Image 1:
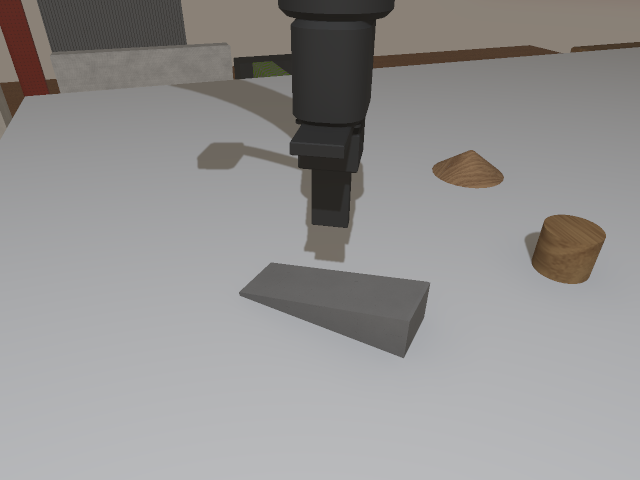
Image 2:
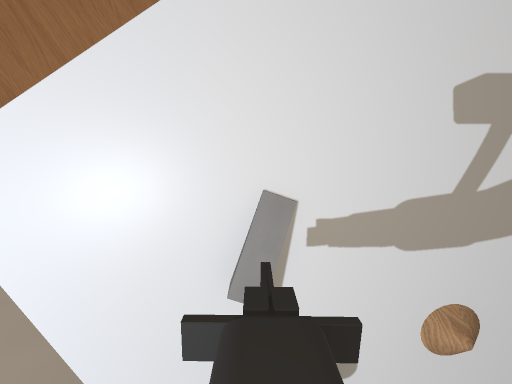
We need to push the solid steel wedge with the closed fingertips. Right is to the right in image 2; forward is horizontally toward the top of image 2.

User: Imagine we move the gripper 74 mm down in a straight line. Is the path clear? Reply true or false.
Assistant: false
